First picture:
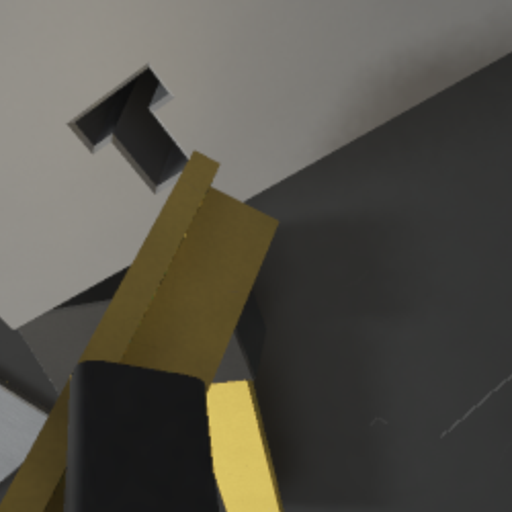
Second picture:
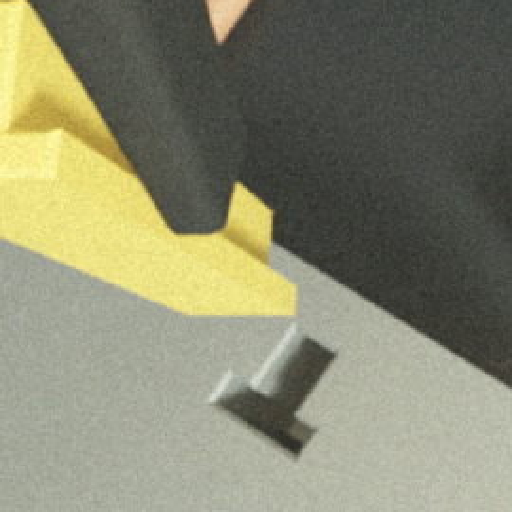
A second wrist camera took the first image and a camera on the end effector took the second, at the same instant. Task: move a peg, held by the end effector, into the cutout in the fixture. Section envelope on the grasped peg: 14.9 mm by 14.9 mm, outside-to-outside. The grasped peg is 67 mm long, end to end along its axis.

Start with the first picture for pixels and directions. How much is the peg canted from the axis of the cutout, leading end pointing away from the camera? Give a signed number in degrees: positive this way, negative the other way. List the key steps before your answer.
Leading end at (224, 212)
30 mm back along its center line: (155, 356)
If it were straight, that would be at (182, 356)
The difference has a component of 10.4 px further from the camera
At about 5.68 px/mm, that's 10.4 / 5.68 = 1.8 mm
Its tail end leans asin(1.8 / 30) = 3° that way, so its leading end points nearer to the camera
=> -3
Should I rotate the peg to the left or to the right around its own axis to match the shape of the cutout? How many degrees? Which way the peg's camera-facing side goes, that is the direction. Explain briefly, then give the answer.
Across its leading end, its midline runs from (182, 190) to (267, 234)
Matched to the cutout, that would run from (196, 174) to (251, 248)
So it's rolled about 32° to the left
=> 32° right
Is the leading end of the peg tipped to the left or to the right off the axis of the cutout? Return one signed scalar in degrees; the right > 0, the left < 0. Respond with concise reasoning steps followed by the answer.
Leading end at (224, 212)
30 mm back along its center line: (155, 356)
If it were straight, that would be at (182, 356)
The difference has a component of 25.0 px to the left
At about 8.01 px/mm, that's 25.0 / 8.01 = 3.1 mm
Its tail end leans asin(3.1 / 30) = 6° that way, so its leading end points to the right
=> 6
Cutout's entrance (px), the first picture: (142, 139)
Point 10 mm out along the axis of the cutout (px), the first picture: (126, 177)
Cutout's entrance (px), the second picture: (284, 383)
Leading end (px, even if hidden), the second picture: (246, 263)
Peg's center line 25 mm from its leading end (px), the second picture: (177, 219)
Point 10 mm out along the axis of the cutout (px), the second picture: (259, 369)
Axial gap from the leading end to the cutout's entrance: 12.1 mm
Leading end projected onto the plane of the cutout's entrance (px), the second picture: (276, 287)
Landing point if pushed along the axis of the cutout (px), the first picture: (238, 165)
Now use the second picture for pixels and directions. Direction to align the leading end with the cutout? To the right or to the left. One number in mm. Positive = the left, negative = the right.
-2.6
